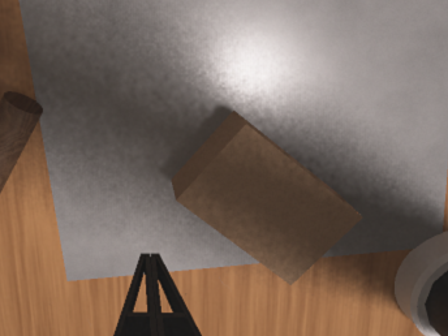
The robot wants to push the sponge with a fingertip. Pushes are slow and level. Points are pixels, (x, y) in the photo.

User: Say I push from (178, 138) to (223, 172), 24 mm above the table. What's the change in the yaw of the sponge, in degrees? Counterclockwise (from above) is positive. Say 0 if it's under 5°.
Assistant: 0
